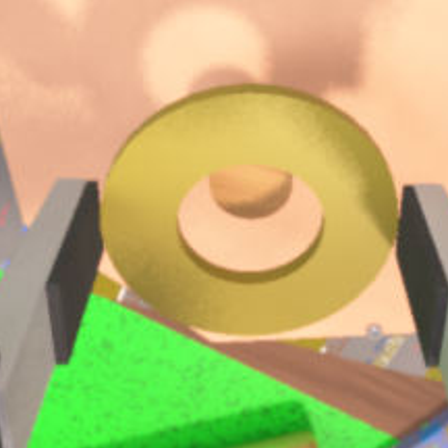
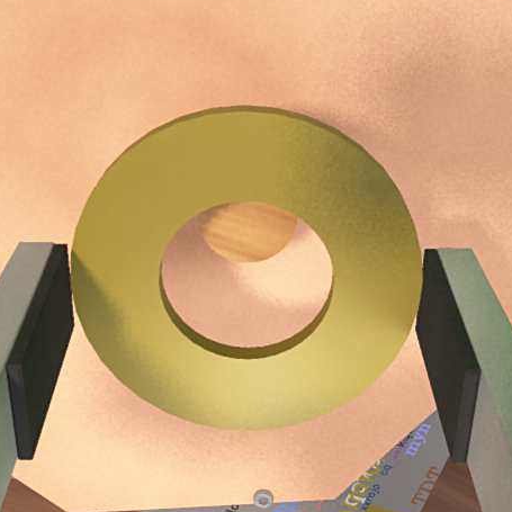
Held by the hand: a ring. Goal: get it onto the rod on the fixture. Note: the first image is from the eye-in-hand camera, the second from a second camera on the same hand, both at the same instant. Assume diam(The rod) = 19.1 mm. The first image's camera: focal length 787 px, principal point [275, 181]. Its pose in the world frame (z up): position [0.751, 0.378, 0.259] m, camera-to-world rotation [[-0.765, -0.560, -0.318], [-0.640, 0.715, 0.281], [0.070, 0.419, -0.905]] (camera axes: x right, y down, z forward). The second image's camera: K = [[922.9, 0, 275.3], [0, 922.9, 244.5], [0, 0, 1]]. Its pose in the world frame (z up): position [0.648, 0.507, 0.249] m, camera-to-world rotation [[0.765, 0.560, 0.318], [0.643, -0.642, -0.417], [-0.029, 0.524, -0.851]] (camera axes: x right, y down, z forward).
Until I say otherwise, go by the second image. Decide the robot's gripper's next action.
It's lined up and straight, so push it straight on.
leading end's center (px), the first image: [250, 214]
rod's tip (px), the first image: [250, 185]
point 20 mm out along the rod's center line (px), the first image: [250, 238]
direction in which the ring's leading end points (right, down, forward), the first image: [-0.04, -0.55, 0.84]
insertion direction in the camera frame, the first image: [-0.02, -0.55, 0.84]
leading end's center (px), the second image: [247, 272]
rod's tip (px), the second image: [247, 217]
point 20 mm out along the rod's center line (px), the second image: [247, 260]
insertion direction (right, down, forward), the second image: [-0.02, -0.40, 0.92]
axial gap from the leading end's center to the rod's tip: 16.8 mm
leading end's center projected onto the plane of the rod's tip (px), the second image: [247, 236]
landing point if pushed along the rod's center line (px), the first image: [251, 171]
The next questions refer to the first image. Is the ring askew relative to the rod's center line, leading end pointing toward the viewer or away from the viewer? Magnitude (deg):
0.0 deg
